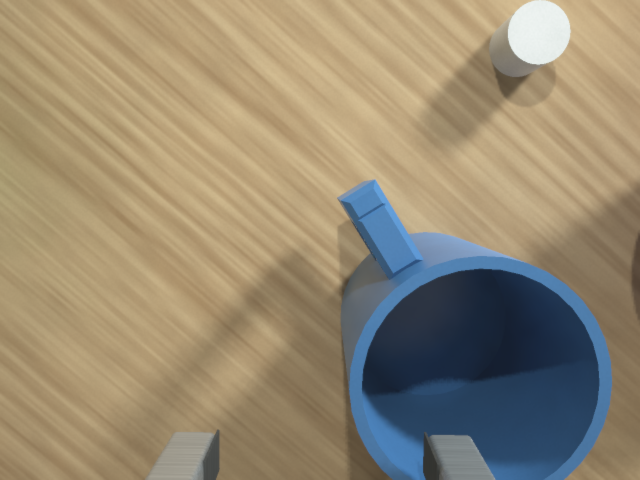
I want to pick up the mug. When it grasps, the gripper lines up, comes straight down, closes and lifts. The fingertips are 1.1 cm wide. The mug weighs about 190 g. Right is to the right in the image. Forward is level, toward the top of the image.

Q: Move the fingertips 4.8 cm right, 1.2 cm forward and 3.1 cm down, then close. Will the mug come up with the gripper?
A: No.

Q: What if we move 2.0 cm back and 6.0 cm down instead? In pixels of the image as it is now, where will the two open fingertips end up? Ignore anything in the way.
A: [250, 427] and [394, 428]
